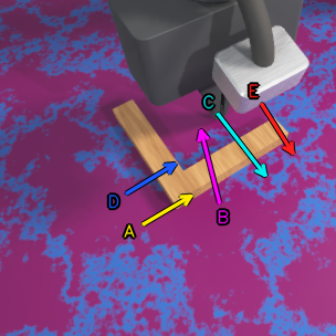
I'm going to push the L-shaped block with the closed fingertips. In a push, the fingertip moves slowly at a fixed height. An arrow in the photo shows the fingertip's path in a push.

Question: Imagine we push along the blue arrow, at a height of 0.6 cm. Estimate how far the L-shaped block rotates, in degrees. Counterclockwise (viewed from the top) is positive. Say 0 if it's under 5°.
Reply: 0
